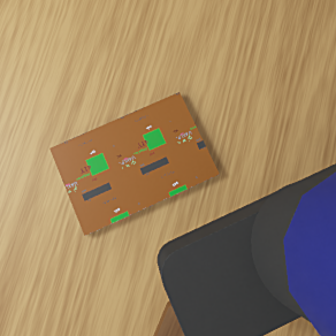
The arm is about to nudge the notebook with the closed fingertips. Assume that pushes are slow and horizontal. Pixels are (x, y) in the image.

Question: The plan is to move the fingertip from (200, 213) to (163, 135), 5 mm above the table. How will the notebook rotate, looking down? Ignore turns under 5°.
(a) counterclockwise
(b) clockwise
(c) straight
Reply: a

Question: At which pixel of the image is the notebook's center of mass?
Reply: (133, 161)
